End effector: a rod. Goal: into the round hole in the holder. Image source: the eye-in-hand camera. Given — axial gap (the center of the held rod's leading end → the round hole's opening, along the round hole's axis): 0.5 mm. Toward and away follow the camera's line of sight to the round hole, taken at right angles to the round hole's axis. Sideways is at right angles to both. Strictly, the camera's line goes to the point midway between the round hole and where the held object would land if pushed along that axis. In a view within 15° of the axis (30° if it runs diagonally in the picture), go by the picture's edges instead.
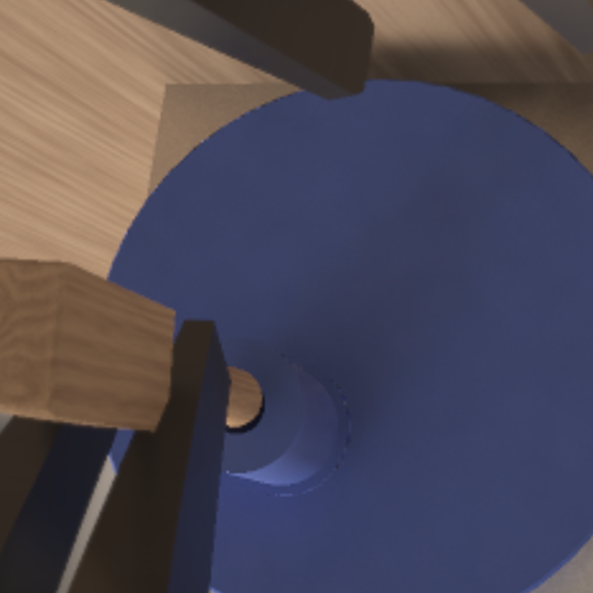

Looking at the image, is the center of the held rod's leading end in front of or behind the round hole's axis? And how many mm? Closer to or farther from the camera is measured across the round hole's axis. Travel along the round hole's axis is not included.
behind, 0.5 mm
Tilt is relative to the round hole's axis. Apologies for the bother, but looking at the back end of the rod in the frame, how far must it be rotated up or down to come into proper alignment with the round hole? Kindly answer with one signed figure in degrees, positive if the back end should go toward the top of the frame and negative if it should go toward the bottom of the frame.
+4°
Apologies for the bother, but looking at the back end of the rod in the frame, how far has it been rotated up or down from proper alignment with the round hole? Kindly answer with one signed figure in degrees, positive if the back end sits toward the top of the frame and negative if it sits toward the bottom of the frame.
-4°
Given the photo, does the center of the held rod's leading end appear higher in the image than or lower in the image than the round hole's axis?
higher
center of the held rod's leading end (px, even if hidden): (235, 398)
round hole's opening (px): (237, 405)
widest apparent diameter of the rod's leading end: 49 px
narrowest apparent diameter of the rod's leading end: 46 px
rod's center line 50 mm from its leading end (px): (99, 362)
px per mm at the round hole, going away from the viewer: 5.8
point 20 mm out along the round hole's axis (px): (194, 384)
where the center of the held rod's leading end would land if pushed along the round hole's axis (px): (236, 398)
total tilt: 5 deg
